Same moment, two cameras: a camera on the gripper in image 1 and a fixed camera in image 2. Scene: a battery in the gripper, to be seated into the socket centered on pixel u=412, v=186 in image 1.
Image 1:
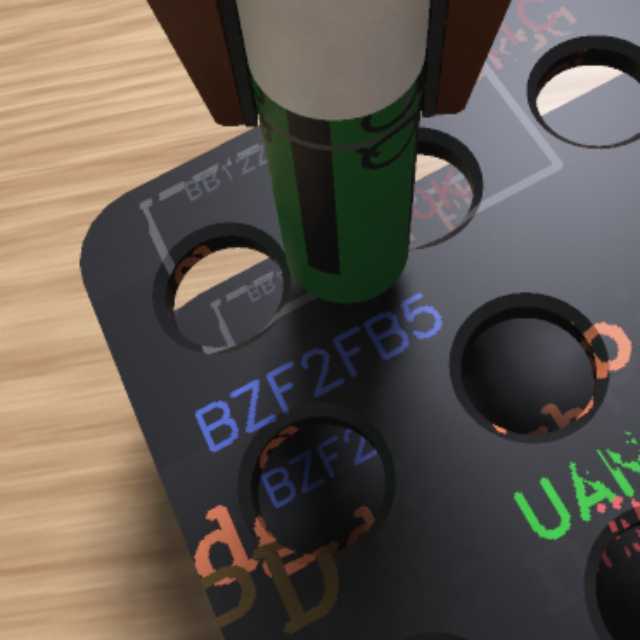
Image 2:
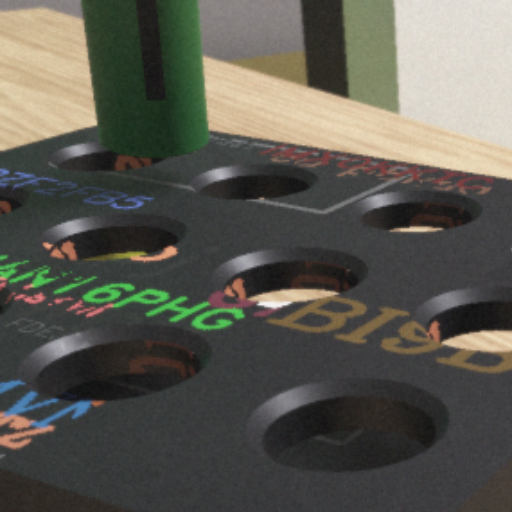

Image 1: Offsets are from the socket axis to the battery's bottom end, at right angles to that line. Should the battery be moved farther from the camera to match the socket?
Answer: Yes

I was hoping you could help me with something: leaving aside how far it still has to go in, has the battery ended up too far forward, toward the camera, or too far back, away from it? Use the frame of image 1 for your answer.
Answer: forward

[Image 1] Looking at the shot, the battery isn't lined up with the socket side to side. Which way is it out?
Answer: Left

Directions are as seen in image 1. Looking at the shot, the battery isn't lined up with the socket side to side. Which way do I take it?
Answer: Right

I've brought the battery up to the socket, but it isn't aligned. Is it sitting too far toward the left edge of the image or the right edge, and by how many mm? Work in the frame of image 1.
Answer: The left edge, 12 mm

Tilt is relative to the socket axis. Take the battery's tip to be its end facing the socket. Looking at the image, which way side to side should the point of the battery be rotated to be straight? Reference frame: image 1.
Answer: Right
